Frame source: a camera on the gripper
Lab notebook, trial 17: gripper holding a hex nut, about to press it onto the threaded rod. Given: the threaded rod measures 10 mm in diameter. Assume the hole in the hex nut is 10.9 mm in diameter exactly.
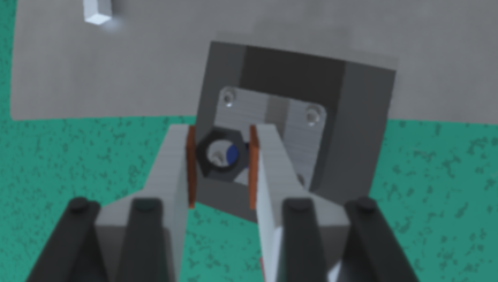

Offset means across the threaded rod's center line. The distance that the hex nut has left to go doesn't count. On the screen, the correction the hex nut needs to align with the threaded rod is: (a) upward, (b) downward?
(b) downward

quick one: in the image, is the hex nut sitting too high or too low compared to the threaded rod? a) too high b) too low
a

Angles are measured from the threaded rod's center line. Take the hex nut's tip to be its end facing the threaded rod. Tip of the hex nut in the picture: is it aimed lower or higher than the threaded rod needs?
higher

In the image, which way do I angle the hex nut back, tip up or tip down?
Tip down

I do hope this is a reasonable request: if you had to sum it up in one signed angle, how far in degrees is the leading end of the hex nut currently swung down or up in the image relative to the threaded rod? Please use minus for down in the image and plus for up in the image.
+13.7°

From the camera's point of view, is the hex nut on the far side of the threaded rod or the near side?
The far side

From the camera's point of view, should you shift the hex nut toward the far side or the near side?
The near side

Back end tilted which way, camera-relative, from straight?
Toward the camera.

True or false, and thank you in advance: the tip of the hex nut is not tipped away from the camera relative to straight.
False
